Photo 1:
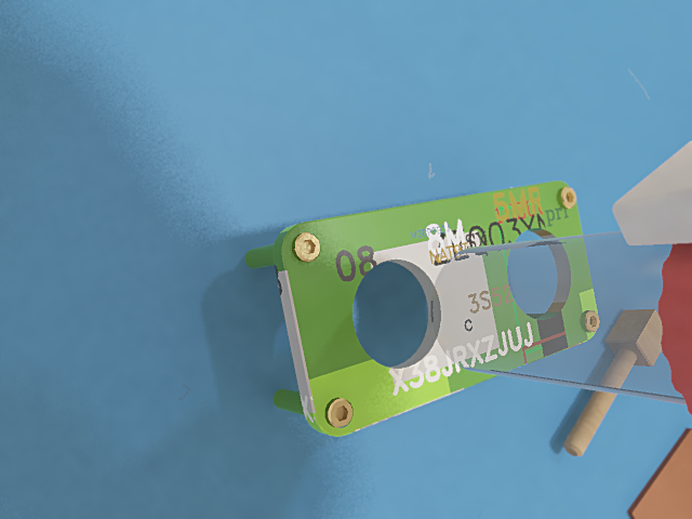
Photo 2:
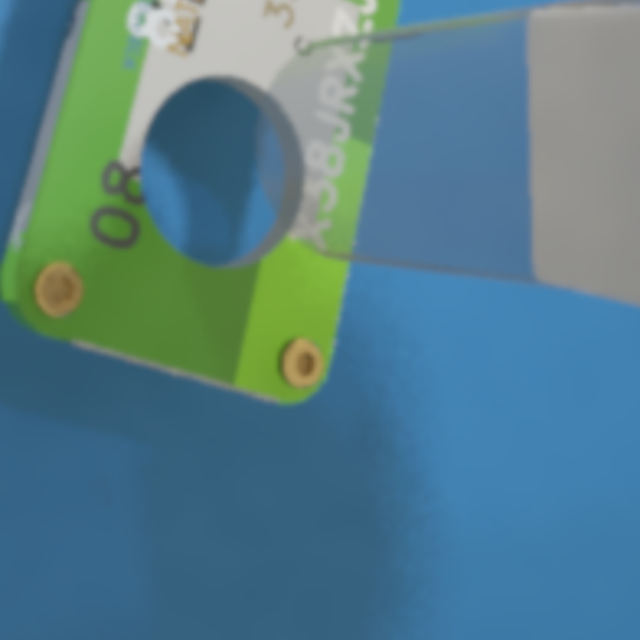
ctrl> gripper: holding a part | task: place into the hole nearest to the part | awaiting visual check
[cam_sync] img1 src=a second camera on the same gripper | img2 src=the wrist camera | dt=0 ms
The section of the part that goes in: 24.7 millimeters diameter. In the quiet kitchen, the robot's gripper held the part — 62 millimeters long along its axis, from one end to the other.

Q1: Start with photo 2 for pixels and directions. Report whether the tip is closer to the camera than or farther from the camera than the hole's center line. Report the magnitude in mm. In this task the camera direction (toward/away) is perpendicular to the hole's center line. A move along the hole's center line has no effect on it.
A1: 0 mm
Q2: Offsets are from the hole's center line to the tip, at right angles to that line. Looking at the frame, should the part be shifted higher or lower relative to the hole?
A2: Lower
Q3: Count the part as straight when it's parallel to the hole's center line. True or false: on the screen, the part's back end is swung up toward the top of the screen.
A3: False
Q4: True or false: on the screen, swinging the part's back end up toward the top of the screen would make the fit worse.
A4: False
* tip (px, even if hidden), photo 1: (477, 308)
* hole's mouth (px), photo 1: (398, 313)
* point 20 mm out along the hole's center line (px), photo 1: (456, 312)
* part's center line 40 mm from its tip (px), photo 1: (666, 312)
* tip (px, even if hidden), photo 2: (344, 147)
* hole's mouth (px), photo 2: (225, 170)
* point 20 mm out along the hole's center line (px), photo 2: (318, 162)
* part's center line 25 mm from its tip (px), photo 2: (518, 145)
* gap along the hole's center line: 25 mm
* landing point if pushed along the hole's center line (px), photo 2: (225, 159)
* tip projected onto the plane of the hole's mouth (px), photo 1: (403, 310)
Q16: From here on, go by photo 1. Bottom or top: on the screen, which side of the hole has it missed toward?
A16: top
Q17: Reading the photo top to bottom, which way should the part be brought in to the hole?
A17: Toward the bottom
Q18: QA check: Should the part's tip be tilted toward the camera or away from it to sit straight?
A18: The tip should be tilted 2° toward the camera.
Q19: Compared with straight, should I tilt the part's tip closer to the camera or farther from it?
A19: Closer to the camera.
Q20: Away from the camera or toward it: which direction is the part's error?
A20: Away from the camera.
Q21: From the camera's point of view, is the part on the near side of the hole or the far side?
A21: The far side.
